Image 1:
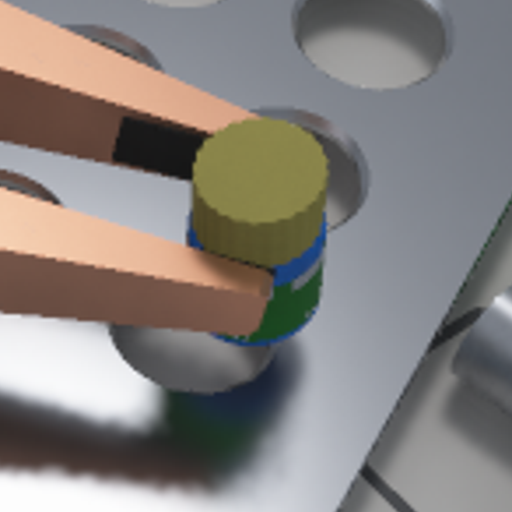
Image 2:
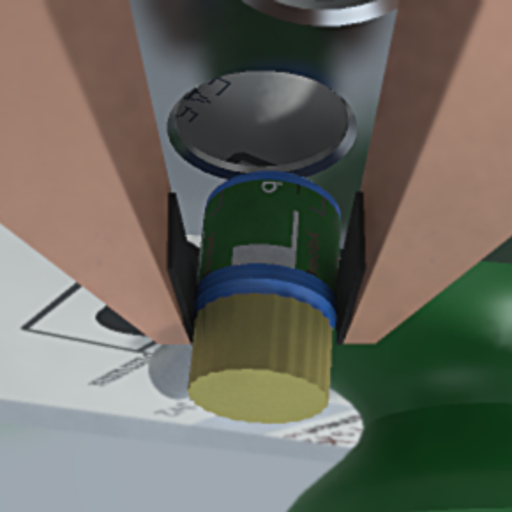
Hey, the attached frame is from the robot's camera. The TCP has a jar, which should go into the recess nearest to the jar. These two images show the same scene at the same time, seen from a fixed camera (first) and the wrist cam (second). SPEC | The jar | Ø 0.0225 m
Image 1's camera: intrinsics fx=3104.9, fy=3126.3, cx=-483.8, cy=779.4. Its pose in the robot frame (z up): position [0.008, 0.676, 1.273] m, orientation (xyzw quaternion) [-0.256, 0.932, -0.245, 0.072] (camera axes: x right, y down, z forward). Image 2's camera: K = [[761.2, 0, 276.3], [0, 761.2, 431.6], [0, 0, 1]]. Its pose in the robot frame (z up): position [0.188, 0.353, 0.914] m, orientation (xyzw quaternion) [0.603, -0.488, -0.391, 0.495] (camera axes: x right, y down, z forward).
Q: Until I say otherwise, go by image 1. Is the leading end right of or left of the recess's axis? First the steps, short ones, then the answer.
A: Leading end at (252, 298), recess at (193, 323)
Gap along the axis ≈ 8.0 mm
Pushed straight in, it lands at (243, 327)
Its miss has a component of 49.4 px right
Scale that way ≈ 5.87 px/mm
Offset = 49.4 / 5.87 = 8.4 mm
Answer: right
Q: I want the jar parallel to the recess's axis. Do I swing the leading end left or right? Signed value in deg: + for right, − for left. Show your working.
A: Leading end at (252, 298)
30 mm back along its center line: (258, 188)
If it were straight, that would be at (288, 182)
The difference has a component of 26.7 px left
At about 6.26 px/mm, that's 26.7 / 6.26 = 4.3 mm
Its back end leans asin(4.3 / 30) = 8° that way, so its leading end points right
Answer: -8
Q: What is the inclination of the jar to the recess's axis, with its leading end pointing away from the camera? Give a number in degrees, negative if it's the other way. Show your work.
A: If it were straight, the jar would be seen about 40° from end-on
It's seen about 36° from end-on
Its back end leans 40 - 36 = 4° closer to the camera, so its leading end points farther from the camera
Answer: 4
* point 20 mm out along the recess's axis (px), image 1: (214, 249)
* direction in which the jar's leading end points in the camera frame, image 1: [0.17, 0.46, 0.87]
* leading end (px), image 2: (273, 207)
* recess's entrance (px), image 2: (262, 134)
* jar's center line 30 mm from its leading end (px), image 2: (260, 371)
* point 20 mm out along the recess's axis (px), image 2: (263, 252)
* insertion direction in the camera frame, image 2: [-0.01, -0.98, 0.20]
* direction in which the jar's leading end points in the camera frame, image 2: [0.07, -0.94, 0.34]
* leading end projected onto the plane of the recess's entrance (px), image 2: (273, 163)
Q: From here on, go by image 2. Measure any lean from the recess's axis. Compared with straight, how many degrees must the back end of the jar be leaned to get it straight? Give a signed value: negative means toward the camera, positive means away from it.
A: +8°
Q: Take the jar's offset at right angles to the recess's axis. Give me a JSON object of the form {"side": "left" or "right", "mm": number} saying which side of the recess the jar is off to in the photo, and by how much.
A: {"side": "right", "mm": 1.8}
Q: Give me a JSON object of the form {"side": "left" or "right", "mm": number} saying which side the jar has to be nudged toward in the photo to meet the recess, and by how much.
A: {"side": "left", "mm": 1.8}
